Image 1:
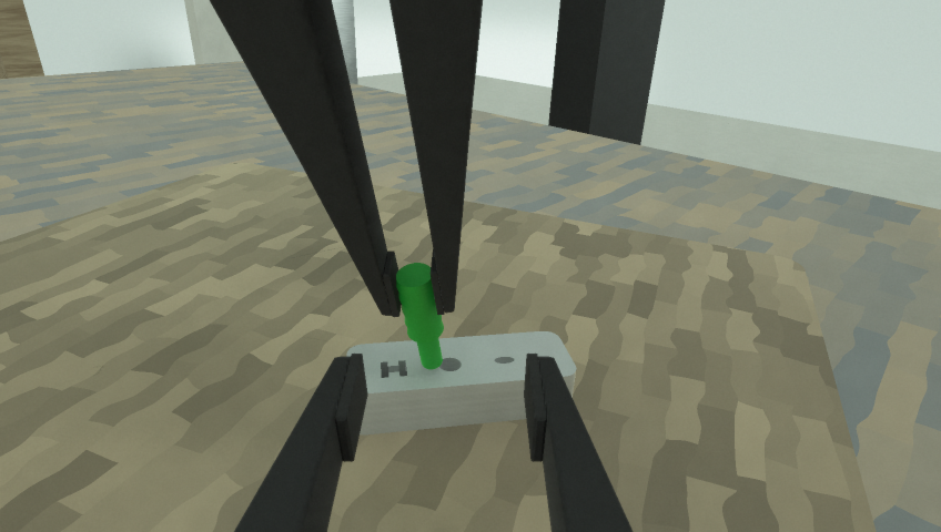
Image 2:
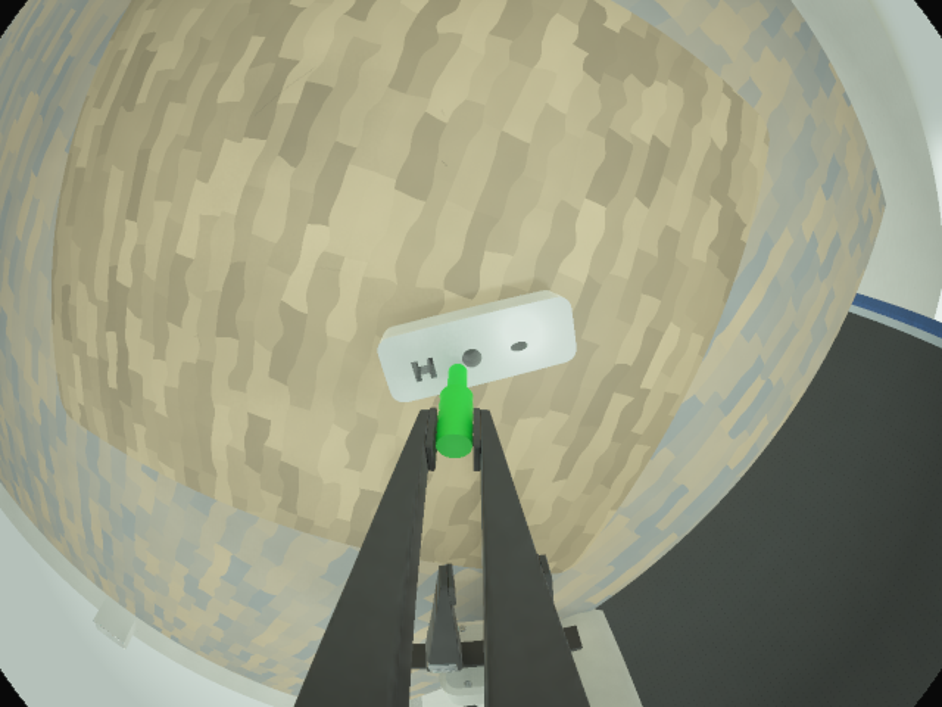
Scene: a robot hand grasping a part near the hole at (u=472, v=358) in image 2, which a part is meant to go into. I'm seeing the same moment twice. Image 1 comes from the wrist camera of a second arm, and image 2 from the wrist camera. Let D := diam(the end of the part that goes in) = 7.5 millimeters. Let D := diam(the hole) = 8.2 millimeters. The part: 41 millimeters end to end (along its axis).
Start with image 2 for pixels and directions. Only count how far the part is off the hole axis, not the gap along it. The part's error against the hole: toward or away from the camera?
Away

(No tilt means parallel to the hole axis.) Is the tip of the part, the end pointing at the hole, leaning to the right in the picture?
Yes

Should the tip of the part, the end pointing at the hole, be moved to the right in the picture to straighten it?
No

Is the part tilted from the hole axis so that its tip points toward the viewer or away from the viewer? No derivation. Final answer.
Toward

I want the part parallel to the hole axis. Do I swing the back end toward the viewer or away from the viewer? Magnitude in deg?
Toward, 11.8 degrees

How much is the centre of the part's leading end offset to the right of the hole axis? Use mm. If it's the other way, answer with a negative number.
-7

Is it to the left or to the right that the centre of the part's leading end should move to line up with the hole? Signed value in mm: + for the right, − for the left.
+7
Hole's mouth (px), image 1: (450, 364)
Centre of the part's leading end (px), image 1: (432, 361)
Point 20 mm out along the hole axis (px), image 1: (451, 317)
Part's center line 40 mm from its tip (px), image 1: (414, 276)
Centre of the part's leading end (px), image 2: (457, 370)
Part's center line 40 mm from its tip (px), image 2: (454, 444)
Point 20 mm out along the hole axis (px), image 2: (478, 376)
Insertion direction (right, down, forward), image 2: [-0.12, -0.32, 0.94]
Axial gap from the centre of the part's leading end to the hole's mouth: 4 mm
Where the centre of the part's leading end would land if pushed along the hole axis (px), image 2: (457, 367)
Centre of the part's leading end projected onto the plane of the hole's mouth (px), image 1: (432, 370)

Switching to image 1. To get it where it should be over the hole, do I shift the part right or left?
right
